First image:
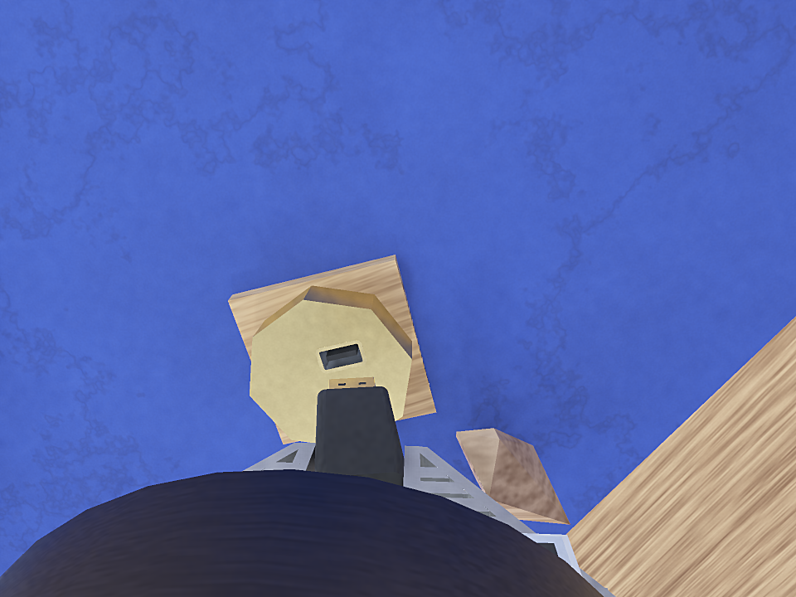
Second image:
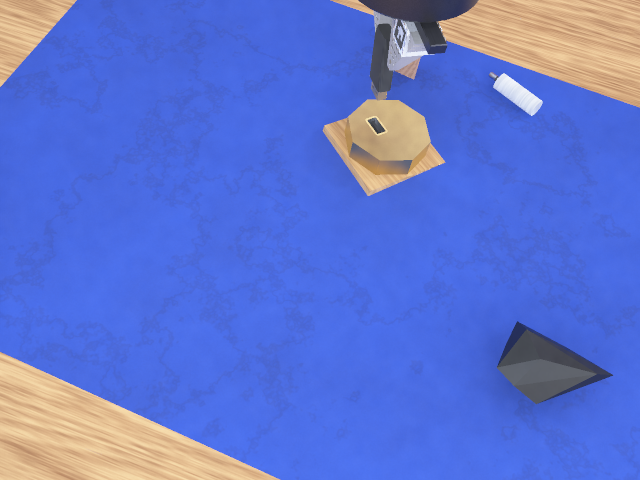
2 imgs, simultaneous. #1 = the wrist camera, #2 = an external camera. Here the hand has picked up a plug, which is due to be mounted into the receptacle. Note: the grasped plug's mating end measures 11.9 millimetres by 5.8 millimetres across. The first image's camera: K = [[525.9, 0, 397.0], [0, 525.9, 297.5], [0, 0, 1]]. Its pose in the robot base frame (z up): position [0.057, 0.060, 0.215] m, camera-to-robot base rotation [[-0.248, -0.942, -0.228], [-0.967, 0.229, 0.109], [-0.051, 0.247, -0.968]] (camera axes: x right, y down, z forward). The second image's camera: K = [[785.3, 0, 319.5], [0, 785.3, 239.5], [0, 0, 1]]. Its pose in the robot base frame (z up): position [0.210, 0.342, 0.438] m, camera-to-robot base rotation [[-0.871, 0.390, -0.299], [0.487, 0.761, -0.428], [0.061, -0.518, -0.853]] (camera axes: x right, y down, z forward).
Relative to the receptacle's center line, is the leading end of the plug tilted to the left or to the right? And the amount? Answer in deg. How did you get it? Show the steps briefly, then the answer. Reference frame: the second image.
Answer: Leading end at x=378, y=94
30 mm back along its center line: x=384, y=51
If it were straight, that would be at x=388, y=56
The difference has a component of 5.8 px to the left
At about 1.77 px/mm, that's 5.8 / 1.77 = 3.3 mm
Its back end leans asin(3.3 / 30) = 6° that way, so its leading end points to the right
So: Right, 6 degrees
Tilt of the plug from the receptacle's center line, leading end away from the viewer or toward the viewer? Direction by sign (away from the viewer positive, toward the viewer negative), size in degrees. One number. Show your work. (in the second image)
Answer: Leading end at x=378, y=94
30 mm back along its center line: x=384, y=51
If it were straight, that would be at x=388, y=56
The difference has a component of 4.2 px away from the viewer
At about 1.2 px/mm, that's 4.2 / 1.2 = 3.5 mm
Its back end leans asin(3.5 / 30) = 7° that way, so its leading end points toward the viewer
So: -7
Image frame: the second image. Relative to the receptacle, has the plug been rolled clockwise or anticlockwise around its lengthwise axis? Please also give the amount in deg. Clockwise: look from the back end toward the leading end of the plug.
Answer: Clockwise, 15 degrees
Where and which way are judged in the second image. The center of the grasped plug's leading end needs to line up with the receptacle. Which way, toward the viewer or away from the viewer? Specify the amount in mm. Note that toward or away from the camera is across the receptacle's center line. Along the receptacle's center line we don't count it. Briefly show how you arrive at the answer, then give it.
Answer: The second image: leading end at x=378, y=94, receptacle at x=376, y=125
The first image: leading end at x=351, y=387, receptacle at x=341, y=356
Let g be the gap along the axis, d the offset away from the second image's camera, and s the offset to the right in the second image
s ≈ -4.1 mm
In the second image it looks 18.2 mm out along the axis: 0.69 g + 0.72 d = 18.2
In the first image it looks 5.1 mm across the axis (right is positive): 0.98 d - 0.21 s = 5.1
Solving: g = 21.9 mm, d = 4.3 mm
So: Toward, 4.3 mm
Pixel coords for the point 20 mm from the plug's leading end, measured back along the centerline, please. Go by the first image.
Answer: x=355, y=426
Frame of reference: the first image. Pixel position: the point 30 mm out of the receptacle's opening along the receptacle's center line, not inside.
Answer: x=325, y=408
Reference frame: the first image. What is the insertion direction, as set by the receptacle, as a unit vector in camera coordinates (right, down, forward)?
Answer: [0.03, -0.33, 0.94]
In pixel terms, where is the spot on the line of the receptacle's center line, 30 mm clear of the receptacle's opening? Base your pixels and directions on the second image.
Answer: x=386, y=91
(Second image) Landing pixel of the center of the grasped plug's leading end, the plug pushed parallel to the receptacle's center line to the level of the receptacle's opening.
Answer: x=371, y=118
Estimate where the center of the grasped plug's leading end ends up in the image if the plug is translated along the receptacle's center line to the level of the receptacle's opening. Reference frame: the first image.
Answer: x=359, y=352
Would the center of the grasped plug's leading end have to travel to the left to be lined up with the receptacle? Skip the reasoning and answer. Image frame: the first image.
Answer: Yes
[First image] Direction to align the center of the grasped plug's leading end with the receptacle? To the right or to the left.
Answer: Left
